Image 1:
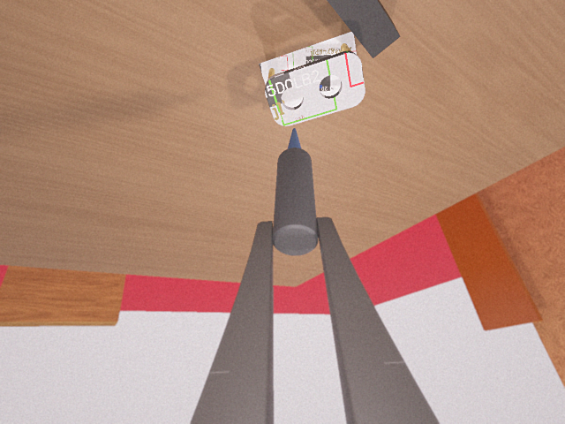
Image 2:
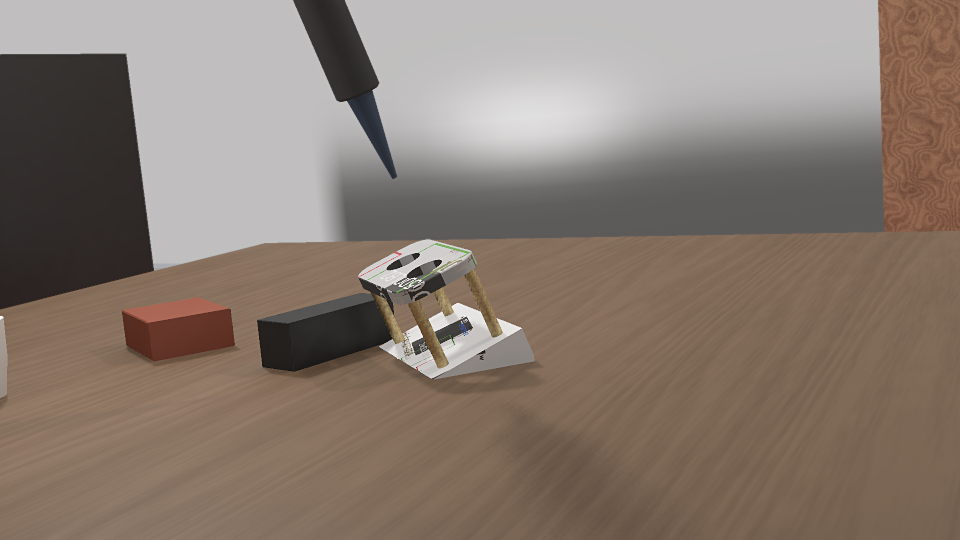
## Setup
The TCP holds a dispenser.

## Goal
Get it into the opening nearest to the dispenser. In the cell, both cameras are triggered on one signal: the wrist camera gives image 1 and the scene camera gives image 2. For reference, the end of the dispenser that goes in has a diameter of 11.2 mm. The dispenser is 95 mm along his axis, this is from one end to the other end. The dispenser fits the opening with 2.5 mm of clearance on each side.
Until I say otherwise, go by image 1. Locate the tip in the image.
(294, 129)

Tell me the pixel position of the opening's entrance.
(292, 99)

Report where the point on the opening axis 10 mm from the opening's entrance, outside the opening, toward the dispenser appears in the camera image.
(292, 104)

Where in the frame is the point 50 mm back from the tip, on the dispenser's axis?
(294, 176)

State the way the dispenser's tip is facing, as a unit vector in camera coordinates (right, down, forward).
[0.03, -0.68, 0.74]

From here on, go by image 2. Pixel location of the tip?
(394, 177)

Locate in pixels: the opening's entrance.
(424, 268)

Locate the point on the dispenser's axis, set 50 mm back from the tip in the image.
(345, 61)

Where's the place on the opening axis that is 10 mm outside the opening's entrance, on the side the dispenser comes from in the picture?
(414, 247)

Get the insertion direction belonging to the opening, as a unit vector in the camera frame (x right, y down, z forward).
[0.39, 0.88, 0.27]

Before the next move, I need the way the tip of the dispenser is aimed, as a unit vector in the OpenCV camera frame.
[0.36, 0.88, 0.29]

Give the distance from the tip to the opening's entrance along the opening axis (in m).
0.040 m

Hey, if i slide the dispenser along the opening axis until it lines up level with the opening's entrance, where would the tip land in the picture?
(434, 264)

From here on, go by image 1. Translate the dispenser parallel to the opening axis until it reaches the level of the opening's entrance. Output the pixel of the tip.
(292, 105)

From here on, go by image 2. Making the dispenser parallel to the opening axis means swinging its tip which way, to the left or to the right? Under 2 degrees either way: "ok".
ok

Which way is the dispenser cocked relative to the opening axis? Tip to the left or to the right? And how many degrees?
Left, 1 degree
